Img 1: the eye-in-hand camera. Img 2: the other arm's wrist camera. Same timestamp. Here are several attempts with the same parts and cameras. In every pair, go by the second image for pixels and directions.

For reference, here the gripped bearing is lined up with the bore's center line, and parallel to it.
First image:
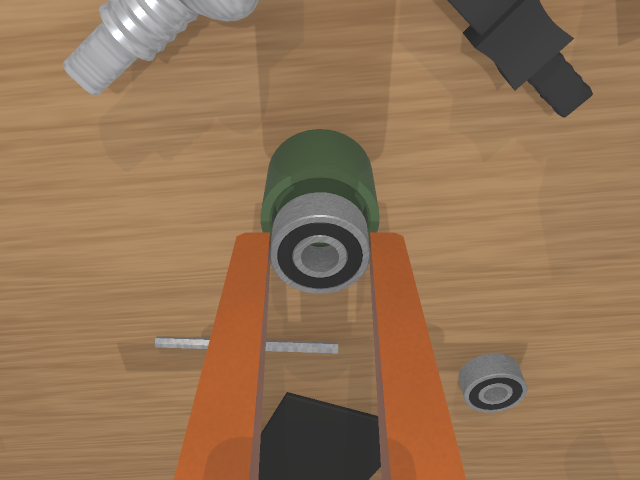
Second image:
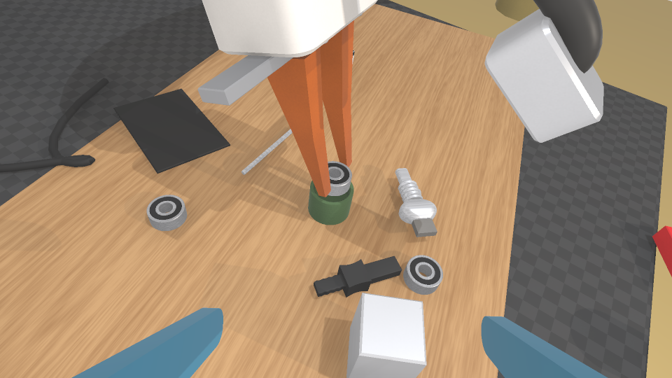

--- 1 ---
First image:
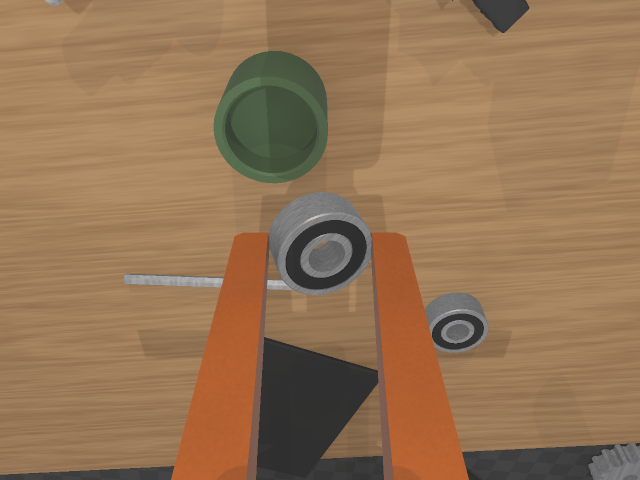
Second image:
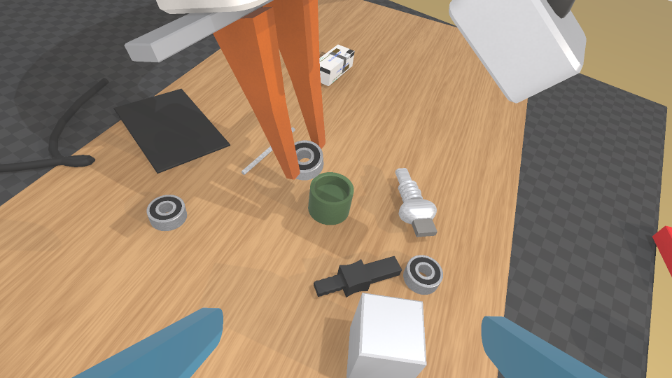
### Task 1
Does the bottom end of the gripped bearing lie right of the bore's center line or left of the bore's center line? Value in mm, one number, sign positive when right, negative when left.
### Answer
-18
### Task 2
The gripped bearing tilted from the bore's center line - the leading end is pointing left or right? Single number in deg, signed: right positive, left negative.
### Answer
6.3

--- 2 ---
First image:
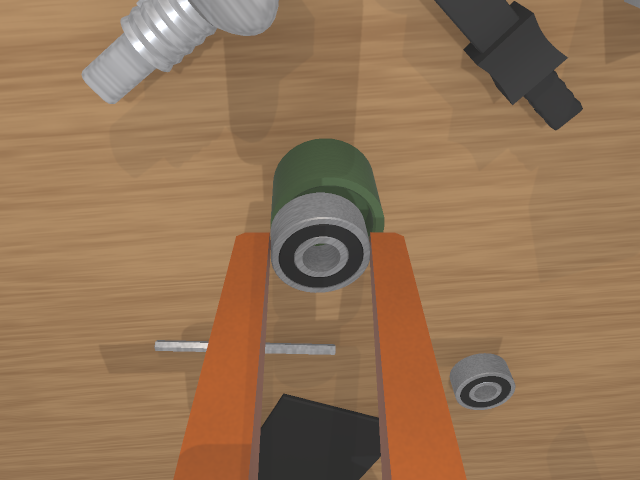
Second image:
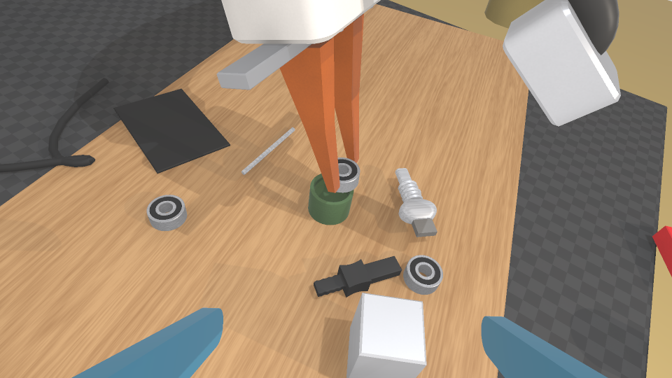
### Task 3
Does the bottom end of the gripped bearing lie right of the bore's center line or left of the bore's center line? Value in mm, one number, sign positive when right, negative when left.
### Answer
5
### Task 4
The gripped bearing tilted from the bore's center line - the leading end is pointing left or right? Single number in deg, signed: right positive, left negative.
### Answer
3.5
